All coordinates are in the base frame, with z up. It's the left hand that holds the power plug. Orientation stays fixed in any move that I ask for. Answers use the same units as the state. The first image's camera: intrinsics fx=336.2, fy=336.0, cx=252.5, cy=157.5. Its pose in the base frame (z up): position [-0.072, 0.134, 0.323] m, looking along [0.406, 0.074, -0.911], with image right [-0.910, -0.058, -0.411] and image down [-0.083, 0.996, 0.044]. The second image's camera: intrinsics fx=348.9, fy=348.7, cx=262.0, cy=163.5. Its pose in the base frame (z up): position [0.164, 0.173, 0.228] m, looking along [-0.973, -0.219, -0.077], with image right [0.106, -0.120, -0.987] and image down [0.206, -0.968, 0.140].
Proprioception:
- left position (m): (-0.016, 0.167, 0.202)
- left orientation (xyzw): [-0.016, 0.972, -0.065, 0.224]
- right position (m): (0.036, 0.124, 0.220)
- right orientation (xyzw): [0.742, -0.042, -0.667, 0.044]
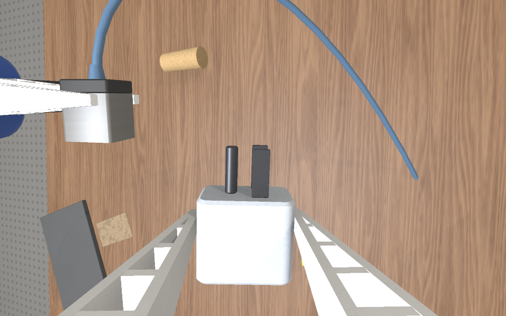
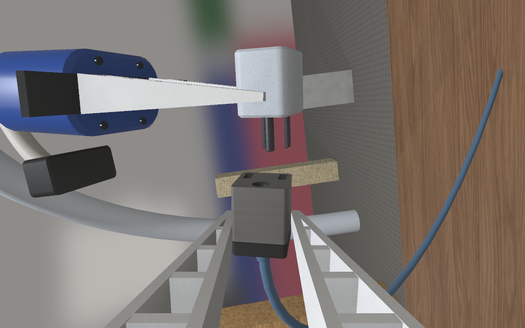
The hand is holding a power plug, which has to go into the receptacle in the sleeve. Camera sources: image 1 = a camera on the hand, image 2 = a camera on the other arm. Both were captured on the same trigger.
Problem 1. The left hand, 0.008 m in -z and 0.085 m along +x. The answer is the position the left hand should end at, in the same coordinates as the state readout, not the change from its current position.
(0.069, 0.167, 0.194)
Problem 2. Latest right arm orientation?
[0.742, -0.042, -0.667, 0.044]
